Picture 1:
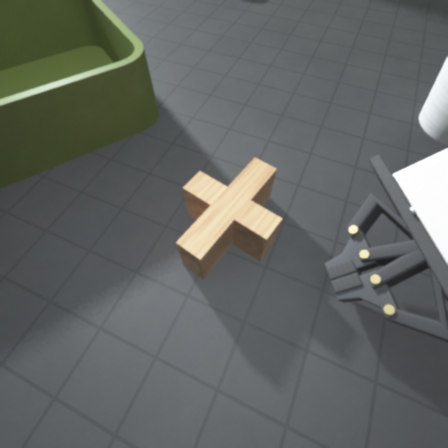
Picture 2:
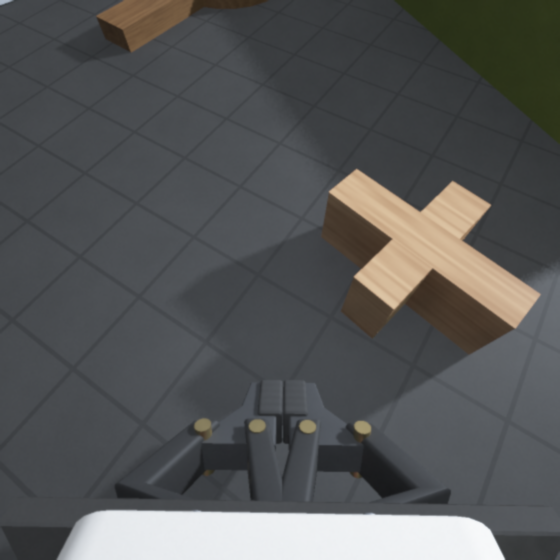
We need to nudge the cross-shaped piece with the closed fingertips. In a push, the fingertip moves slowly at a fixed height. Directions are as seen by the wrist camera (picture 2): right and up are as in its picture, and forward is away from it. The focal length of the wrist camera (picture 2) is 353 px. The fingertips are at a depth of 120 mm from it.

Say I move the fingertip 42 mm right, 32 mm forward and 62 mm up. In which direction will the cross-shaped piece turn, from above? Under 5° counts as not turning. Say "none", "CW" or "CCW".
CW

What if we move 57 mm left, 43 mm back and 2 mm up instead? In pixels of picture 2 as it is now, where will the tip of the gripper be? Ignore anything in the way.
[25, 448]

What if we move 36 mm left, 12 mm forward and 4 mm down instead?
[185, 394]

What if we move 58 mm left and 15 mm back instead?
[87, 411]
